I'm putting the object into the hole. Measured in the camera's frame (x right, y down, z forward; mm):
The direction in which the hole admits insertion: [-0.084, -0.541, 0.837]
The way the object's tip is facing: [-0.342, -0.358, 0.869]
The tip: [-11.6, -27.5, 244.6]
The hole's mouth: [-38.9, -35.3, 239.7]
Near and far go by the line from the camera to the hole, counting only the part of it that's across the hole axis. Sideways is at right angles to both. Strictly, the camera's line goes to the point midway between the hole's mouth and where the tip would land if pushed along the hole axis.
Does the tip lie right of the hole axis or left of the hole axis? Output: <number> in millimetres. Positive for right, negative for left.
+27.6
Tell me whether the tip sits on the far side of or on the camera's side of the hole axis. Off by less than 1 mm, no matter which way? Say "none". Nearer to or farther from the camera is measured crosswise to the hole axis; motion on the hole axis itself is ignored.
Far side
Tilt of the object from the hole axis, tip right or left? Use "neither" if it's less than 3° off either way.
Left
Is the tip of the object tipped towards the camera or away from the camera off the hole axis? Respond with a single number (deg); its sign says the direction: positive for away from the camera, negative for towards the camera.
+11.2
